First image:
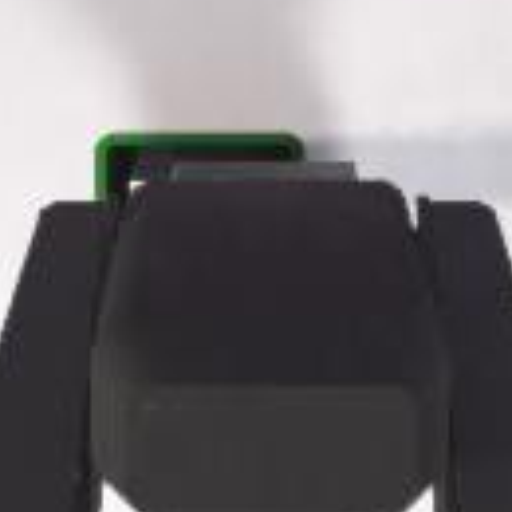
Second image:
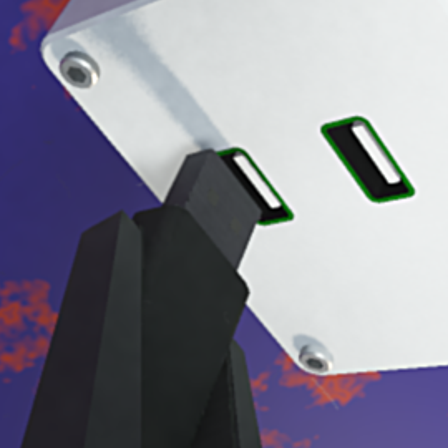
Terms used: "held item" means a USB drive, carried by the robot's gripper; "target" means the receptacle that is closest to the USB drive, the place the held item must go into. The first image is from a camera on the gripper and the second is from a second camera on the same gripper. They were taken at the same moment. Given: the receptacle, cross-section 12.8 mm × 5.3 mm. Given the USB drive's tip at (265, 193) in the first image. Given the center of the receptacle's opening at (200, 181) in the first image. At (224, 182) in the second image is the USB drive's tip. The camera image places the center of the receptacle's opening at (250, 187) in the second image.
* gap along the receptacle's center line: 0.33 cm
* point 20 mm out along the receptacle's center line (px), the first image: (189, 262)
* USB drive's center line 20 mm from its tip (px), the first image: (267, 279)
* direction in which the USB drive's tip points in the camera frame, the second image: [0.35, -0.67, 0.65]
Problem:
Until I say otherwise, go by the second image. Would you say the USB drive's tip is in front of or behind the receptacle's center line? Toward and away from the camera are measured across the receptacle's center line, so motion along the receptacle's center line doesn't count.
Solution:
in front
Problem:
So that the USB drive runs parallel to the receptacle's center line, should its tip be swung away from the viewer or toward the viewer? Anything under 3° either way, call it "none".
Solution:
none
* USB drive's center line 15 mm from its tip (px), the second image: (185, 270)
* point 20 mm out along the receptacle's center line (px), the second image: (200, 305)
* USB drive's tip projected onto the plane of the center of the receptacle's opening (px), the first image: (265, 181)
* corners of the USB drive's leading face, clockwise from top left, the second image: (185, 153), (213, 146), (263, 211), (235, 217)
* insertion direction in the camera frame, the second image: [0.35, -0.68, 0.65]
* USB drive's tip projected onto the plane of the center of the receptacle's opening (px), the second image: (232, 164)
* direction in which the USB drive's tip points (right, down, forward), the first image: [-0.01, -0.12, 0.99]
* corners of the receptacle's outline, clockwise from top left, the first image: (105, 143), (294, 143), (294, 219), (106, 219)
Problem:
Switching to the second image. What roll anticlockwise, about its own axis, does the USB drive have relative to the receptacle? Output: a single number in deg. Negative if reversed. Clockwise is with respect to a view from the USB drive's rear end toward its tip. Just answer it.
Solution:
0
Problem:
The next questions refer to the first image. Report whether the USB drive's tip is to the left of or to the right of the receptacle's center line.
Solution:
right
